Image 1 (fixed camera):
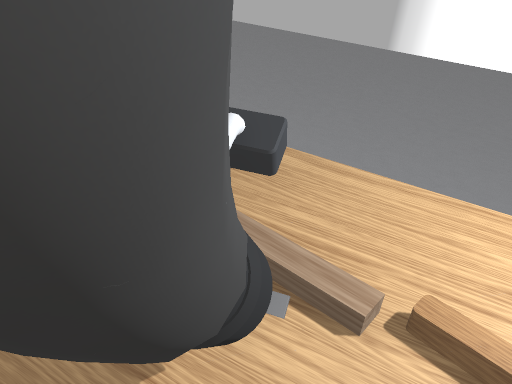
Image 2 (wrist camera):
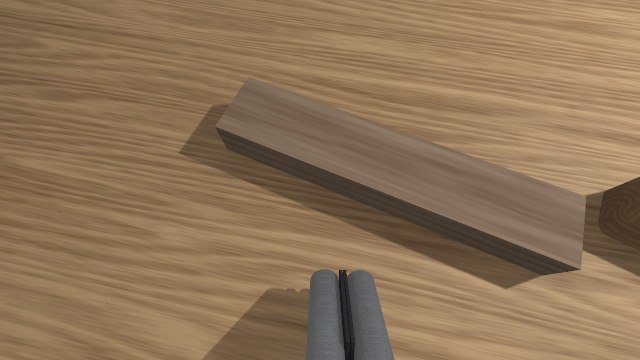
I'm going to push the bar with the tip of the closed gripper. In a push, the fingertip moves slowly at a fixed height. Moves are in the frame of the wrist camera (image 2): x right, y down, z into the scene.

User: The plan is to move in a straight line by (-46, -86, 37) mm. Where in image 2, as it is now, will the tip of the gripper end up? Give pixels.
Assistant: (252, 106)

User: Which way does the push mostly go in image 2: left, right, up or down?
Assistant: up

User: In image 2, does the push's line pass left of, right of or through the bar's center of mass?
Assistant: Left of it

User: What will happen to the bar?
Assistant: It slides, and turns clockwise by about 15° (seen from above).

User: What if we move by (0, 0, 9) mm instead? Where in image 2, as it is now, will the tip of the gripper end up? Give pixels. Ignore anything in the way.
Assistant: (340, 283)

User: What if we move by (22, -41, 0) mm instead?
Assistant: (395, 191)

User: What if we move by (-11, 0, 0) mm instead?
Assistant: (315, 290)
